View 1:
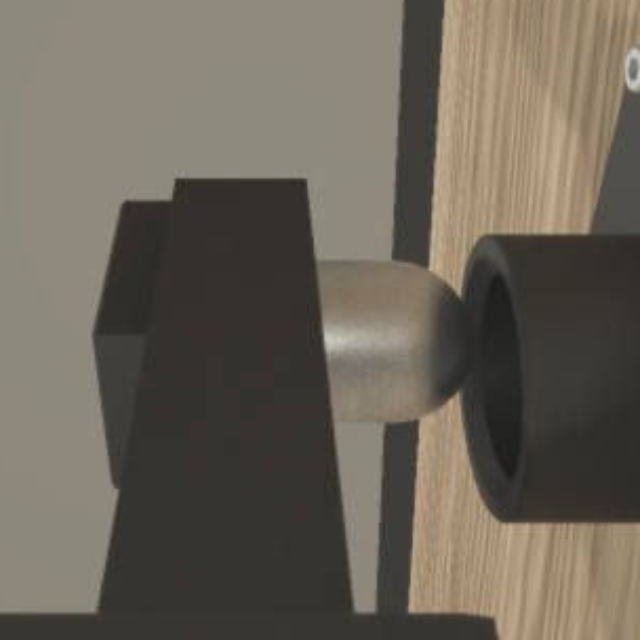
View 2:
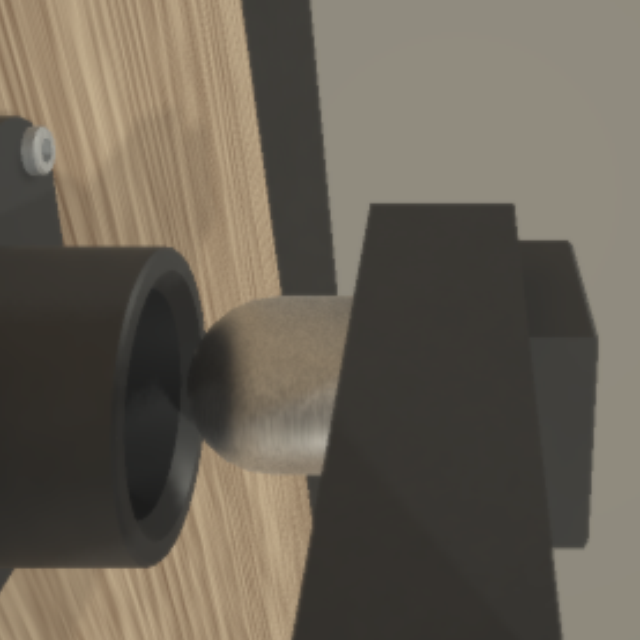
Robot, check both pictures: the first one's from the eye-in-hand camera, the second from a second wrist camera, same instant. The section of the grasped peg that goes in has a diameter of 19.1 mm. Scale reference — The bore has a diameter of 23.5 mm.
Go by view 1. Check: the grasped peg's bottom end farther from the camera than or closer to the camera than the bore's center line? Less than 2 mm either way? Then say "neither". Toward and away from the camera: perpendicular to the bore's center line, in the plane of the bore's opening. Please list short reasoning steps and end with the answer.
View 1: tip at [470, 340], bore at [487, 373]
View 2: tip at [191, 383], bore at [168, 402]
Let g be the gap along the axis, d the offset away from view 1's camera, and s the offset downward in view 1
s ≈ -3.9 mm
In view 1 it looks 1.8 mm out along the axis: 0.97 g + 0.24 d = 1.8
In view 2 it looks -1.9 mm across the axis (down is positive): -0.97 d - 0.25 s = -1.9
Solving: g = 1.1 mm, d = 3.0 mm
So: farther
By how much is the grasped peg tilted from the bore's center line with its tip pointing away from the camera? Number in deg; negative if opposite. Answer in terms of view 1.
0
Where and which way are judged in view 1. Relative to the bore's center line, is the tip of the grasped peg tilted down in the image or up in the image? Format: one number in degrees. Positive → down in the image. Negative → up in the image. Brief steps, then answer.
Tip at [470, 340]
30 mm back along its center line: [219, 340]
If it were straight, that would be at [219, 340]
The difference has a component of 0.0 px up in the image
At about 8.49 px/mm, that's 0.0 / 8.49 = 0.0 mm
Its back end leans asin(0.0 / 30) = 0° that way
So: 0
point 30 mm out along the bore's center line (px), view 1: [227, 373]
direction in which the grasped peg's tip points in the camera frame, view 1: [1.00, 0.00, 0.00]
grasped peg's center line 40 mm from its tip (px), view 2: [558, 383]
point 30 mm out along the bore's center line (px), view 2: [456, 402]
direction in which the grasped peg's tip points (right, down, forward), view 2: [-1.00, 0.00, 0.00]
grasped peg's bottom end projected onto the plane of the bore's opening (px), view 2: [181, 383]
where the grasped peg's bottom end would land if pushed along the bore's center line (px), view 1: [479, 340]
